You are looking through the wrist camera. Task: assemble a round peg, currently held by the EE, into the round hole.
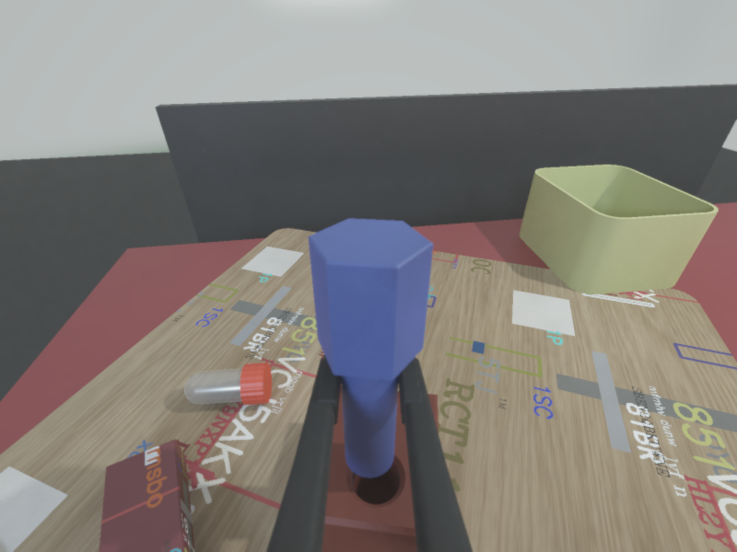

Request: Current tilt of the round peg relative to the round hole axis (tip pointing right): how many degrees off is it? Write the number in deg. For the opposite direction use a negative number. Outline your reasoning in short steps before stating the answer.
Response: Tip at (369, 453)
50 mm back along its center line: (369, 362)
If it were straight, that would be at (367, 370)
The difference has a component of 2.0 px right
At about 3.04 px/mm, that's 2.0 / 3.04 = 0.7 mm
Its top leans asin(0.7 / 50) = 1° that way, so its tip points left
Final answer: -1
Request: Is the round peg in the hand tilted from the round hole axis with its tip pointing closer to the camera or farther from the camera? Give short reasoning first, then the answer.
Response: If it were straight, the round peg would be seen about 29° from end-on
It's seen about 33° from end-on
Its top leans 33 - 29 = 4° farther from the camera, so its tip points closer to the camera
Final answer: closer
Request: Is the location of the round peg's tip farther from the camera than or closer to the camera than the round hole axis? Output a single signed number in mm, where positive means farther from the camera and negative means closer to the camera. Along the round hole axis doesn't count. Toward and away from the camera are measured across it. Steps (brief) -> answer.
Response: Tip at (369, 453), round hole at (375, 475)
Gap along the axis ≈ 8.5 mm
Pushed straight in, it lands at (369, 464)
Its miss has a component of 11.1 px farther from the camera
Scale that way ≈ 2.43 px/mm
Offset = 11.1 / 2.43 = 4.6 mm
Final answer: +4.6
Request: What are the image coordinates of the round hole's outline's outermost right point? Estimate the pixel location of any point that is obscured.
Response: (400, 475)
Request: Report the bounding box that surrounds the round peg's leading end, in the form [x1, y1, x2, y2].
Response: [345, 432, 393, 477]
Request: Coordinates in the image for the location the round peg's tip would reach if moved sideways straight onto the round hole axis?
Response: (375, 464)
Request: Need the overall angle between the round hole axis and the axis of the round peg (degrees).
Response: 4
